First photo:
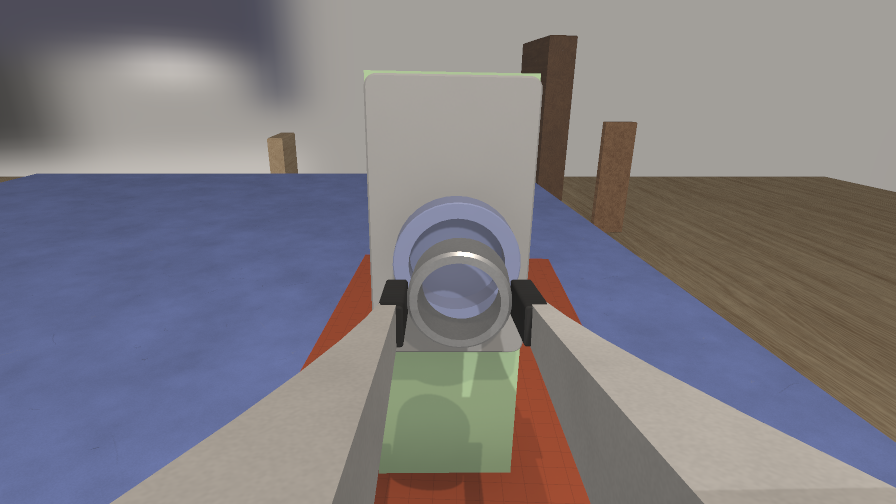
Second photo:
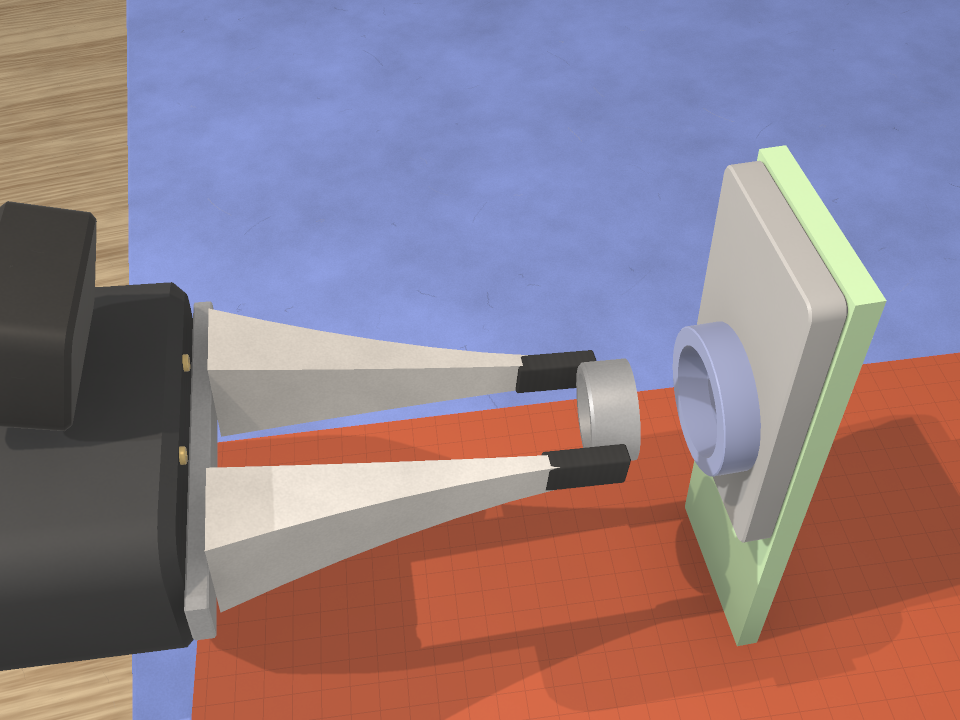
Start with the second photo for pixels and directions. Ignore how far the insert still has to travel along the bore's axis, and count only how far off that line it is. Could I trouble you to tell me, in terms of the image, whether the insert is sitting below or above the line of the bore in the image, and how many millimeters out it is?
Above, 1 mm

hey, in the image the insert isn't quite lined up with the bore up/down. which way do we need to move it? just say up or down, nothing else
down

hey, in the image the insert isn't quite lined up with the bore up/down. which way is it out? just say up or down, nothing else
up

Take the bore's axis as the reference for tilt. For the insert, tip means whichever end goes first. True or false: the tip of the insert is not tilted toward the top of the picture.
True

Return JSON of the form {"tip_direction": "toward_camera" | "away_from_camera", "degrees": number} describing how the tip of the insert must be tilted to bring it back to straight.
{"tip_direction": "away_from_camera", "degrees": 3}

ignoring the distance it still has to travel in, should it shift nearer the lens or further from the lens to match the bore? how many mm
further from the lens, 2 mm
